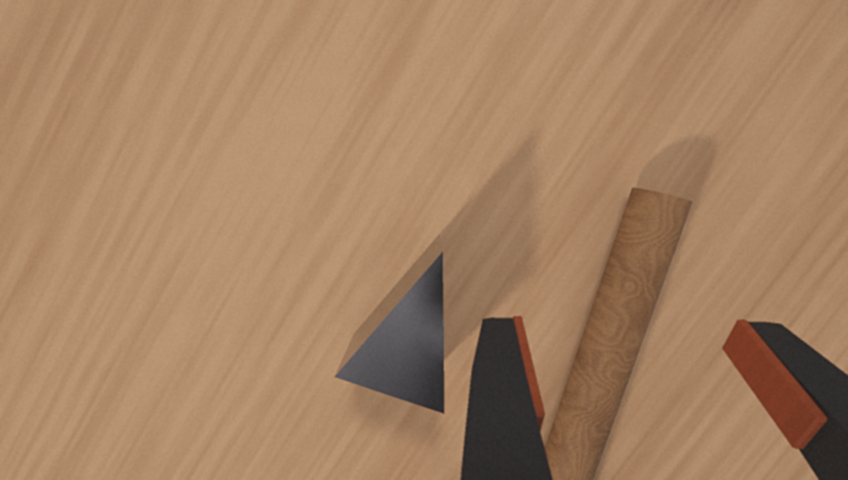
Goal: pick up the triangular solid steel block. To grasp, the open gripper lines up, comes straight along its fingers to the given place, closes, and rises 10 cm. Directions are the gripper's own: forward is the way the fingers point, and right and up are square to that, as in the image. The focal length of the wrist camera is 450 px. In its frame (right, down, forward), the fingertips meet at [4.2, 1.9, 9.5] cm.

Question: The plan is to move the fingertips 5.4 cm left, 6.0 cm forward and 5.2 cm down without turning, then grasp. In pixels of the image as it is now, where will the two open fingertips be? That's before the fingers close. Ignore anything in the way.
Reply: [338, 312] and [452, 313]

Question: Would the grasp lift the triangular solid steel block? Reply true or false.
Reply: true
